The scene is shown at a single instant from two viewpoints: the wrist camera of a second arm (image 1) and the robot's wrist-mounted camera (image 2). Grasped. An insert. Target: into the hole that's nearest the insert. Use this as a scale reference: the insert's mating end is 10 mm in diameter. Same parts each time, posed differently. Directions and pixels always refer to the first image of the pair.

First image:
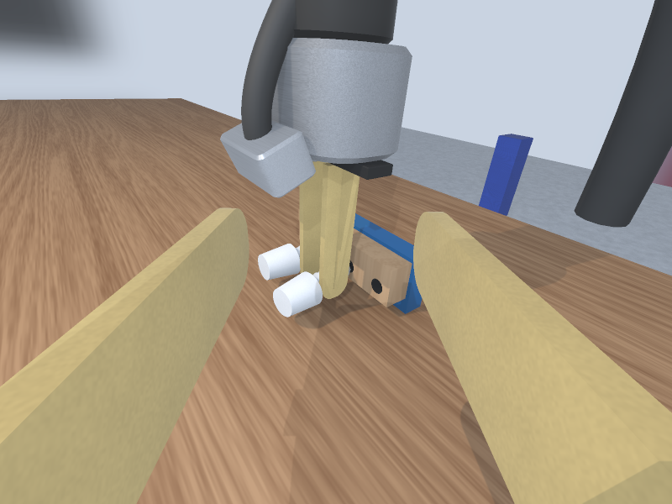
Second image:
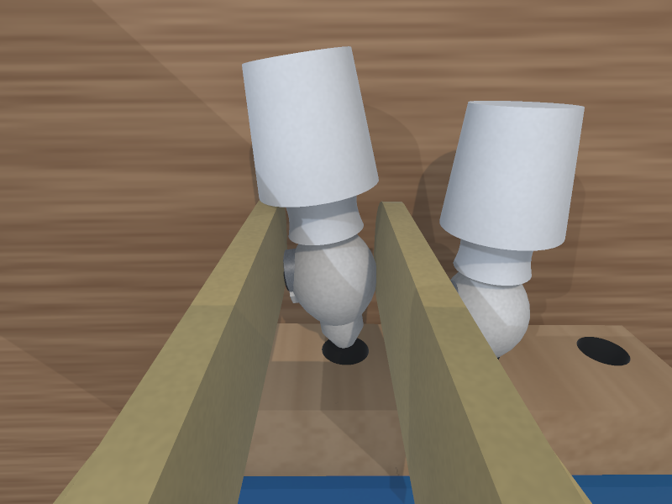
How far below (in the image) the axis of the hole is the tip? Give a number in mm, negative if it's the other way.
1.8

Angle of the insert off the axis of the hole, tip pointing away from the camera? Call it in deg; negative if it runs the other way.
8

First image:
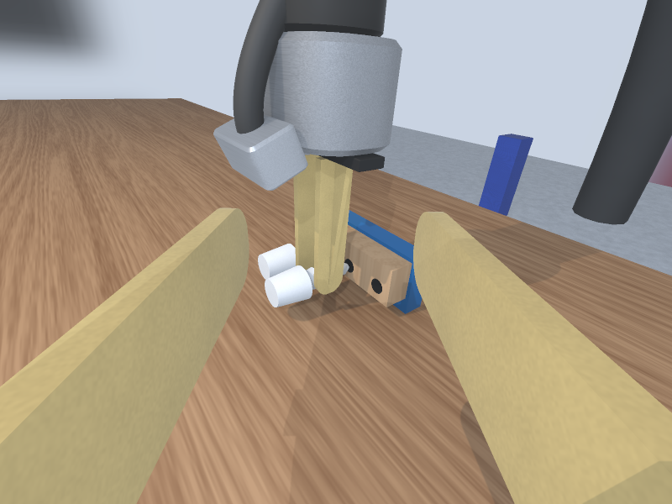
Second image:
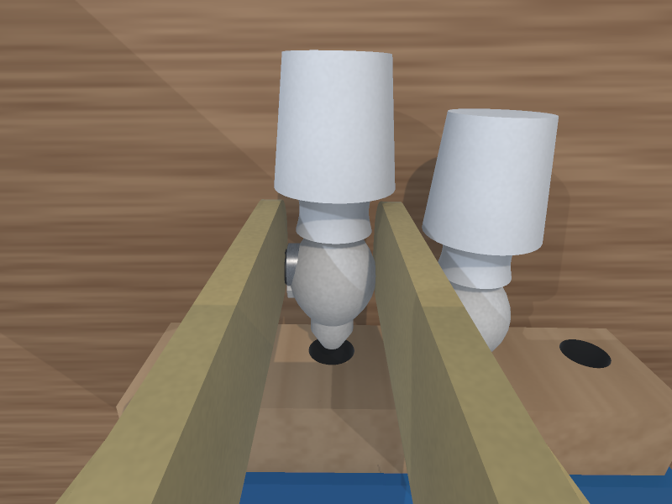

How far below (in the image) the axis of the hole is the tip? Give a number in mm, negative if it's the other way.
0.0

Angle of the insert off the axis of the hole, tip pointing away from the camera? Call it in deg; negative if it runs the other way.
0

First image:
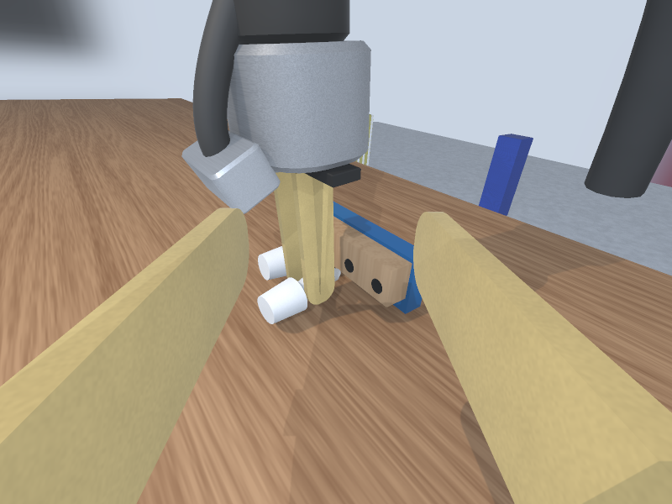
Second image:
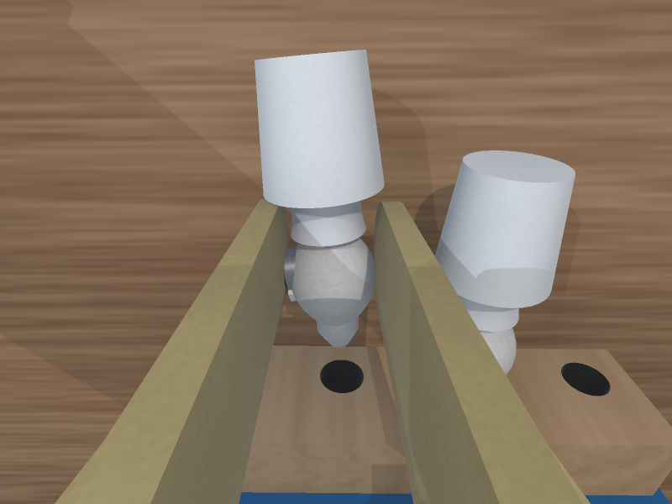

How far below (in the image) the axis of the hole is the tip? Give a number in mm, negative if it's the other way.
1.5

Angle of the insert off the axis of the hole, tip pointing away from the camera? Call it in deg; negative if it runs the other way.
2

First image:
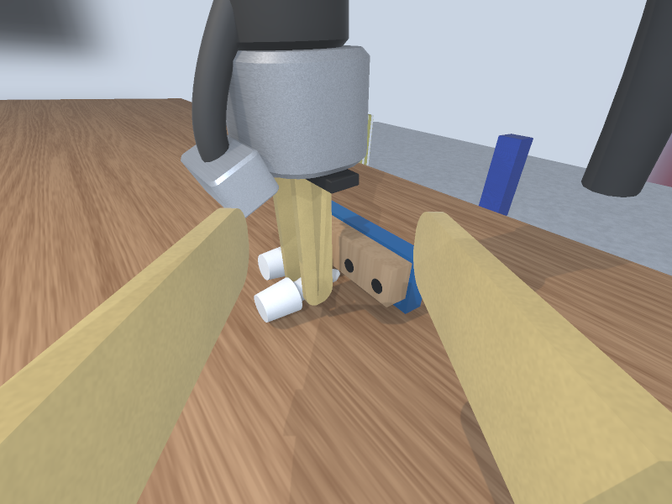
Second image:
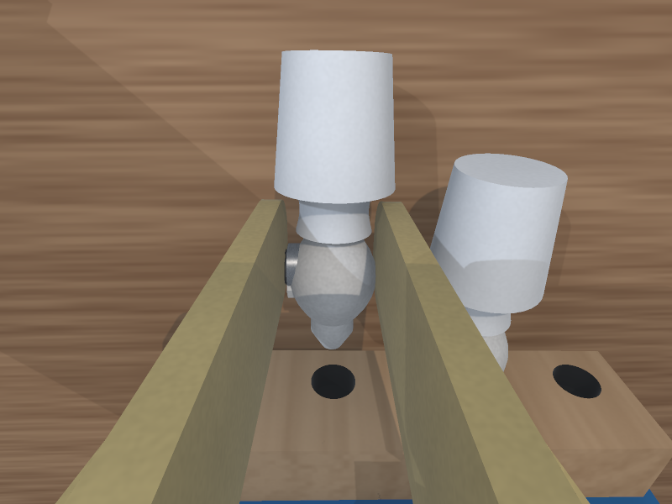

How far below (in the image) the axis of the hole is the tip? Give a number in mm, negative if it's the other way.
2.0

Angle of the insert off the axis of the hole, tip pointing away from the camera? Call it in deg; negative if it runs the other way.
-4
